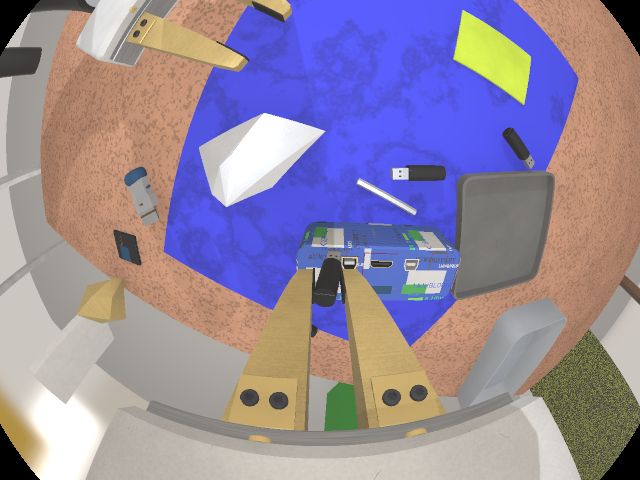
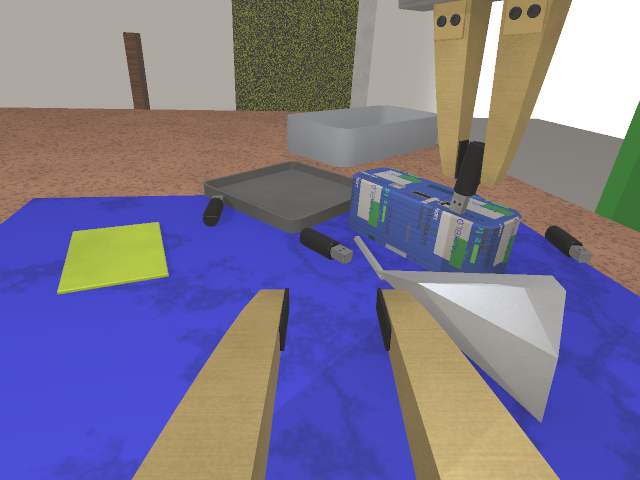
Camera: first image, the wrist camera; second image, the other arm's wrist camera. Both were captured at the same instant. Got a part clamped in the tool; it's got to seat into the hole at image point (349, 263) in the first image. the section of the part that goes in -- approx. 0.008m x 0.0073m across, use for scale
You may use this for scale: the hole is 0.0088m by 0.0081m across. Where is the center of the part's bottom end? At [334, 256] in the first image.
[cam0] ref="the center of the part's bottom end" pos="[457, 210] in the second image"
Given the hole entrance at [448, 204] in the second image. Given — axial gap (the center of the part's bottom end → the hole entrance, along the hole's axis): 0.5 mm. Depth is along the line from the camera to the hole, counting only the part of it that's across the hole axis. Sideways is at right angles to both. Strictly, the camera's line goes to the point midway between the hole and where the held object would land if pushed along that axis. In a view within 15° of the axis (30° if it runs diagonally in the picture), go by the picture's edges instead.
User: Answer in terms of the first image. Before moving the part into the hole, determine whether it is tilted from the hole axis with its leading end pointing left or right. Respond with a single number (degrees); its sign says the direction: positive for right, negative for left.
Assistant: 6
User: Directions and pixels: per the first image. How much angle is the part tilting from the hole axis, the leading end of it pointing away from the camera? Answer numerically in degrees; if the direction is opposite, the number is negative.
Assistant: -1
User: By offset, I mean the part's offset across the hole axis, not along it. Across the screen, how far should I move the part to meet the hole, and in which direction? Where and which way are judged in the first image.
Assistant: 9.4 mm to the right
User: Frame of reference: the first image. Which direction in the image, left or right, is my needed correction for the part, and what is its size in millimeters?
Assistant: Right, 9.4 mm
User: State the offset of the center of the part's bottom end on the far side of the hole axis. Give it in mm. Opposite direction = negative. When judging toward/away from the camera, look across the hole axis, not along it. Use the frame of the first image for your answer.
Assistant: -5.8
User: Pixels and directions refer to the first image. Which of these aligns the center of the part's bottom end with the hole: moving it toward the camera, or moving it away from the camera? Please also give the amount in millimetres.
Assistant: Away, 5.8 mm
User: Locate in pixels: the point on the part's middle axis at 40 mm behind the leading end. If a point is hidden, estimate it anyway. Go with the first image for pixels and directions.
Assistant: [324, 297]
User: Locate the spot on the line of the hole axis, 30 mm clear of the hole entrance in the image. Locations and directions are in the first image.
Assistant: [351, 292]
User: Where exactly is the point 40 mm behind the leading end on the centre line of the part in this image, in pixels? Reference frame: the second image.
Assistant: [480, 144]
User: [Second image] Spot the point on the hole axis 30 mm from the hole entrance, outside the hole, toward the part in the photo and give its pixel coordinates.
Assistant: [459, 156]
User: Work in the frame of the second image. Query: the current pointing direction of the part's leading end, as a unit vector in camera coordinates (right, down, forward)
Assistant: [-0.13, 0.86, 0.50]
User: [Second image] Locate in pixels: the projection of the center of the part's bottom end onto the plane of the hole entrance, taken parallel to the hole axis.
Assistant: [457, 211]
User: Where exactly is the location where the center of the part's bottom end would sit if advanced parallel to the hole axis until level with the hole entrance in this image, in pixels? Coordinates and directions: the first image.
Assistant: [334, 255]
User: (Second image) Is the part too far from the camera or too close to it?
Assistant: Too close to the camera, by 9.4 mm.
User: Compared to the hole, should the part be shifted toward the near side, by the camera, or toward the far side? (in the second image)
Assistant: Toward the far side, 9.4 mm.
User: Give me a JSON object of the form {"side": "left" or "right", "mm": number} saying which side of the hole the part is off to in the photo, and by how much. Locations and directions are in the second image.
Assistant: {"side": "right", "mm": 5.7}
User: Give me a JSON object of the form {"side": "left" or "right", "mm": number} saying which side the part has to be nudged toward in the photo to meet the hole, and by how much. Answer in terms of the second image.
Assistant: {"side": "left", "mm": 5.7}
